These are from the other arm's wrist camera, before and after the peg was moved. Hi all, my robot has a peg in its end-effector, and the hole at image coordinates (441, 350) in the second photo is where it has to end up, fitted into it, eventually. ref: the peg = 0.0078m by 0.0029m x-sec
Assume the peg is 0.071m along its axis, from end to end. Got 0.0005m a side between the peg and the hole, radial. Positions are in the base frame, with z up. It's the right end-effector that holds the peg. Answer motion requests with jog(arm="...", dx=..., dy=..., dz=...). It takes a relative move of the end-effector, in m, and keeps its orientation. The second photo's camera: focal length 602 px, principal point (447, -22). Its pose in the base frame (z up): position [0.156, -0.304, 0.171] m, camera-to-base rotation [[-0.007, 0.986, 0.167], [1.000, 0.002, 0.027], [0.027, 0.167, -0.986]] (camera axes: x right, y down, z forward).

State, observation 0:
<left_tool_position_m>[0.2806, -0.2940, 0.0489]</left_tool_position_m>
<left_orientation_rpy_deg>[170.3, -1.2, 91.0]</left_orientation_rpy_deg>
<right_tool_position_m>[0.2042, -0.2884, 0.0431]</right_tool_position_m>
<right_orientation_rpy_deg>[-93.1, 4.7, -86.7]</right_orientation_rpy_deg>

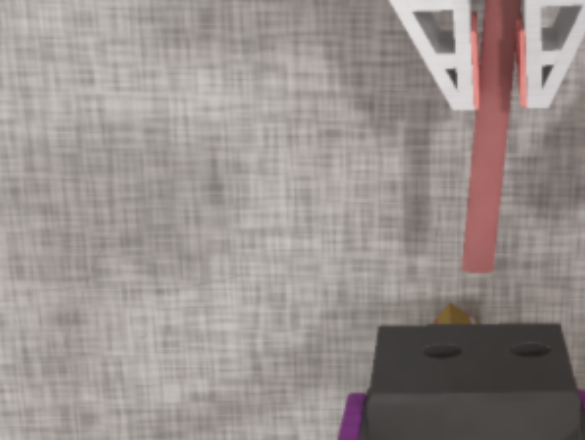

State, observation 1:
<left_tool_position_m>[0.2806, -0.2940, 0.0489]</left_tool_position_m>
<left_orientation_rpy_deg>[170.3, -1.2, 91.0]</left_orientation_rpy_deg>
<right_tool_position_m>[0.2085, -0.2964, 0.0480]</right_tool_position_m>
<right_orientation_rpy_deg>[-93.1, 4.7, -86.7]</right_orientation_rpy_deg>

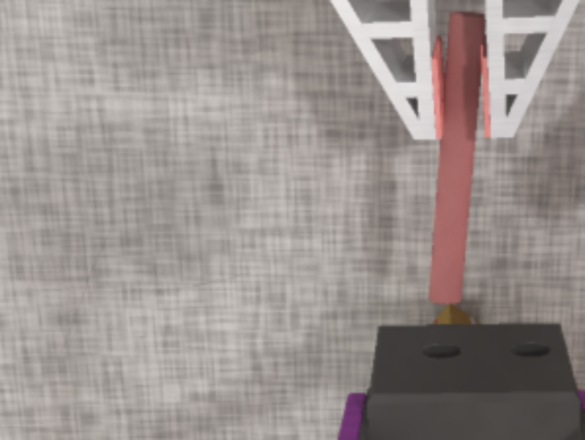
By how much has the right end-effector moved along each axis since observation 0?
[0.0043, -0.0080, 0.0049]
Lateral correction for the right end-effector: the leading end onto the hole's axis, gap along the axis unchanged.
jog(arm="right", dx=0.0000, dy=-0.0009, dz=0.0041)
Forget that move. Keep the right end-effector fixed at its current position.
jog(arm="right", dx=0.0000, dy=0.0000, dz=0.0000)
